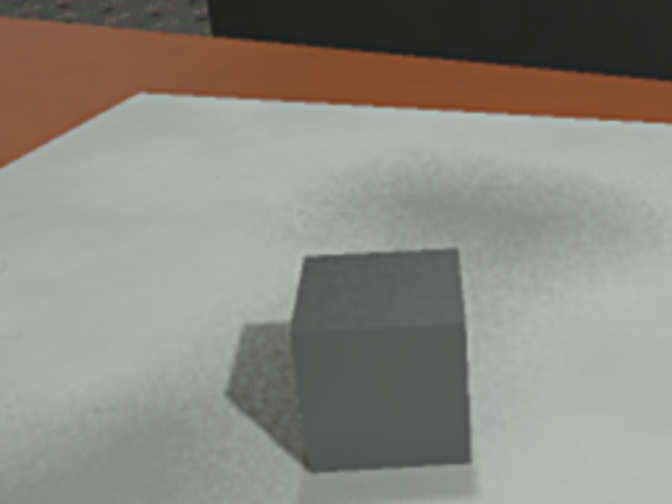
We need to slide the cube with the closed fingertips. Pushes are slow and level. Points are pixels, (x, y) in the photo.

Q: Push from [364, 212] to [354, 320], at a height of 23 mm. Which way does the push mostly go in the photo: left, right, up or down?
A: down

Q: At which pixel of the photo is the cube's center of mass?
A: [386, 357]

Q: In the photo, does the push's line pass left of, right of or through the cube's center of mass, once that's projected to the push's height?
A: Left of it

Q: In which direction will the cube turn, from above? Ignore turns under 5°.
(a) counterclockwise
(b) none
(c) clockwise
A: a
